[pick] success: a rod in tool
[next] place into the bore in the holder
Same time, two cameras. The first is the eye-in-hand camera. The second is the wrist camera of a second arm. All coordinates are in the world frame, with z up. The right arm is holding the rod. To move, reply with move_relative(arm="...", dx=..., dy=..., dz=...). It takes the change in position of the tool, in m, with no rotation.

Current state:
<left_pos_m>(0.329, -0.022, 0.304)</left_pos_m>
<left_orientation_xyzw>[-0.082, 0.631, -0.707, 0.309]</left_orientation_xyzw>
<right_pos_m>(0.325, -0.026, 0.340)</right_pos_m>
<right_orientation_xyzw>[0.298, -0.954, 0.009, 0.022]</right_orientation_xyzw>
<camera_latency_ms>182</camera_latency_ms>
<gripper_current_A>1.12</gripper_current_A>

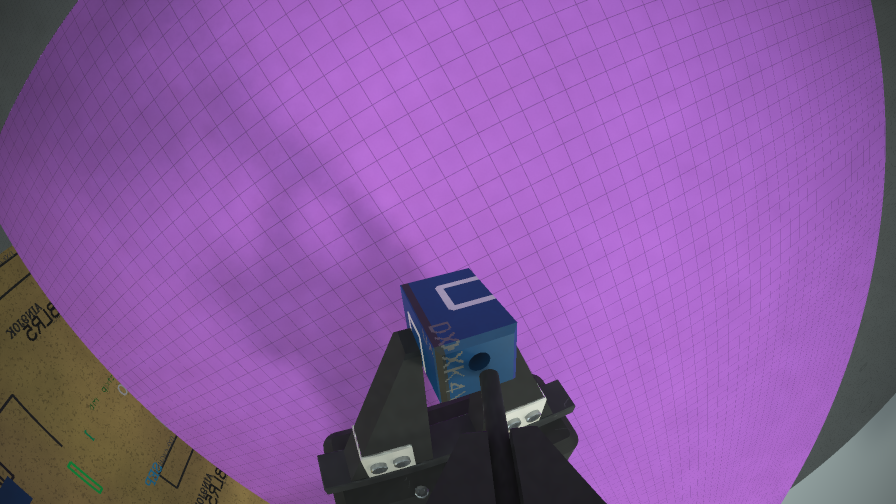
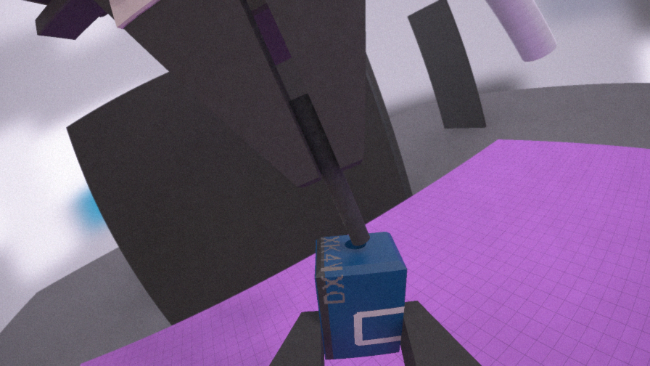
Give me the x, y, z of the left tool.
(0.329, -0.022, 0.304)
